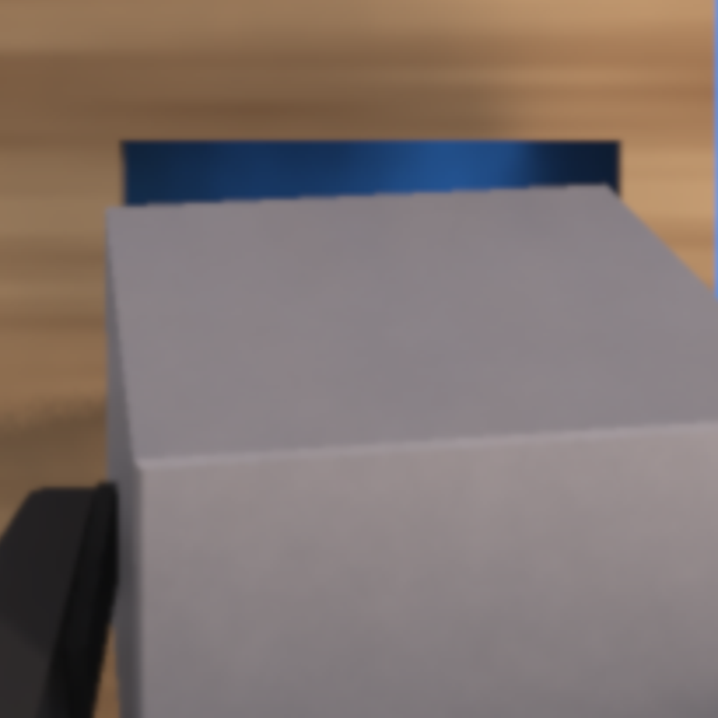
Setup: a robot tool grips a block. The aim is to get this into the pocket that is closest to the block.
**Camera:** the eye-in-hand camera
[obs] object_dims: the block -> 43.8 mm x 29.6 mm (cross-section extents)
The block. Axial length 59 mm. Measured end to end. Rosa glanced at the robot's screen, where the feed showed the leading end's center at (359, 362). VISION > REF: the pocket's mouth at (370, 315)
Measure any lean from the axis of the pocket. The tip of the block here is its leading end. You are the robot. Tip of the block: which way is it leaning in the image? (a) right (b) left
b
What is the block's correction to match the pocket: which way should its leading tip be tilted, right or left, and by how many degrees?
Right, 10 degrees
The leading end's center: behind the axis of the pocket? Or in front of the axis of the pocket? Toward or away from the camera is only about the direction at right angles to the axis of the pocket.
in front
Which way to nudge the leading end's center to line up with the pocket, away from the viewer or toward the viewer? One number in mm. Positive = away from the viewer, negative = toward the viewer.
2.7
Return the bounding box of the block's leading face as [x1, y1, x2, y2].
[110, 188, 599, 543]
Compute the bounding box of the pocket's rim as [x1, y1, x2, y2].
[119, 139, 621, 490]
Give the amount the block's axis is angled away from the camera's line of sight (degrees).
20 deg
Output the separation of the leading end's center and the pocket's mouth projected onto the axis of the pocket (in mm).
22.5 mm
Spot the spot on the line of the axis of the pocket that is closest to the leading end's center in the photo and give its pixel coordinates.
(361, 394)
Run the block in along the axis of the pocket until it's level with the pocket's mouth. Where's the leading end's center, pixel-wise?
(368, 287)
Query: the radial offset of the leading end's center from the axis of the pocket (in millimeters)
2.8 mm
